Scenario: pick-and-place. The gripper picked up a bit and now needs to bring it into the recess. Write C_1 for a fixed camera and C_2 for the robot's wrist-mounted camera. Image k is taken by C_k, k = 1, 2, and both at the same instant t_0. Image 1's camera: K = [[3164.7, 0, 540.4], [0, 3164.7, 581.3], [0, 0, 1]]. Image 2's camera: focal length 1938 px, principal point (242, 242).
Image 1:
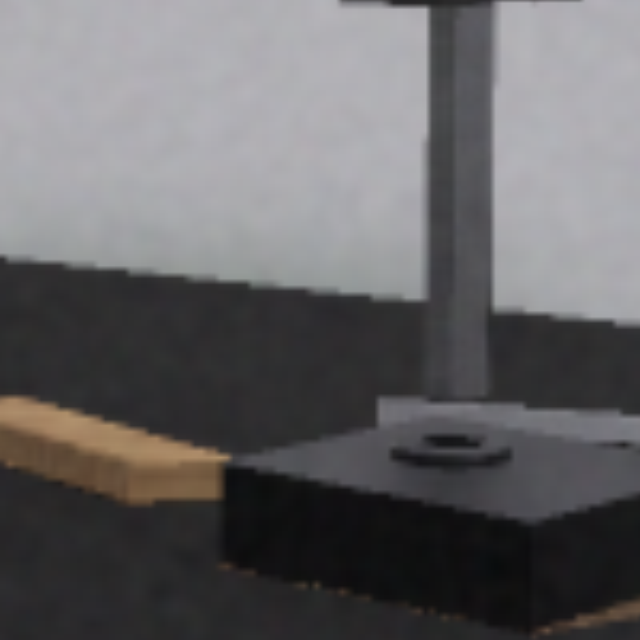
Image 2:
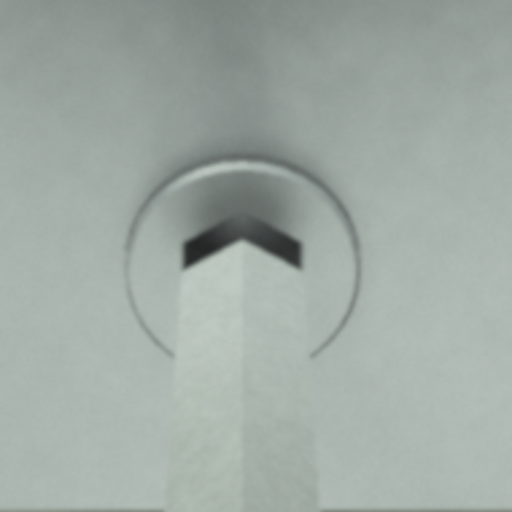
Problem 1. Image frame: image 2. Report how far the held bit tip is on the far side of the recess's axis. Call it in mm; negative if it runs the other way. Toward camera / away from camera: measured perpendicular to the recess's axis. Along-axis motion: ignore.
-1

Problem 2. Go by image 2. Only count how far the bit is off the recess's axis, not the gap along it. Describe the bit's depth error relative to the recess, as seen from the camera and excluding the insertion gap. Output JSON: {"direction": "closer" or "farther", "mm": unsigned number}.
{"direction": "closer", "mm": 1}
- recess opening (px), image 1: (451, 441)
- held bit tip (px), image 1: (457, 397)
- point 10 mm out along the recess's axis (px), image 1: (452, 369)
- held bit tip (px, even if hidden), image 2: (242, 300)
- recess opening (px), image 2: (242, 274)
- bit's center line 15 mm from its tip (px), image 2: (242, 407)
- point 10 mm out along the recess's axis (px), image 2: (242, 338)
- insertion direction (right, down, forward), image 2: [0.00, -0.40, 0.92]
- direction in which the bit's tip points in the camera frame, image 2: [0.00, -0.40, 0.92]
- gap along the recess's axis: 6 mm
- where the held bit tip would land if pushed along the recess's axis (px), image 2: (242, 263)
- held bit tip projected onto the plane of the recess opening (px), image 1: (456, 442)

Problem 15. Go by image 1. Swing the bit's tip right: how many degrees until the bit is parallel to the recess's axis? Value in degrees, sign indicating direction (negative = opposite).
0

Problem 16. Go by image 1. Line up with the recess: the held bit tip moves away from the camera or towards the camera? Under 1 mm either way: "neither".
neither

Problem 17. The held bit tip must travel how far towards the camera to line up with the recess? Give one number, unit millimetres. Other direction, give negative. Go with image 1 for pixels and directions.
-1
